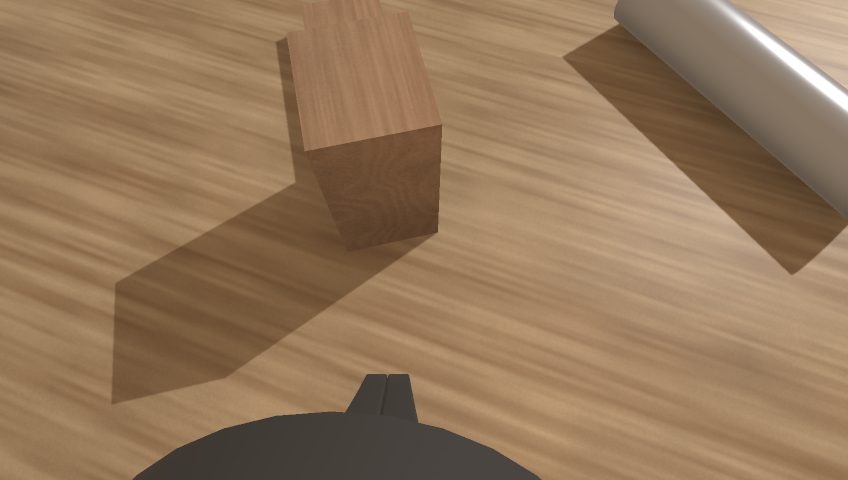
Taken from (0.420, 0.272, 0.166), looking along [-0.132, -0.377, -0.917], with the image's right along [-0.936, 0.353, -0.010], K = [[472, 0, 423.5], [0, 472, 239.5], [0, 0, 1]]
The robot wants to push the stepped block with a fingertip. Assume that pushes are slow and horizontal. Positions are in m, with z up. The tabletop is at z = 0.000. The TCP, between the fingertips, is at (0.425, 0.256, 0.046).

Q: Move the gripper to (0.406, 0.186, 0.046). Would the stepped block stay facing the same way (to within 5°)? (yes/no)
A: yes

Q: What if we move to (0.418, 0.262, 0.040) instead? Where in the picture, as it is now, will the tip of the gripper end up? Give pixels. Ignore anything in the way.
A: (424, 399)

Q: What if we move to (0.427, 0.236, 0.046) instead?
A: (354, 313)

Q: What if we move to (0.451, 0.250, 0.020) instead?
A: (303, 406)
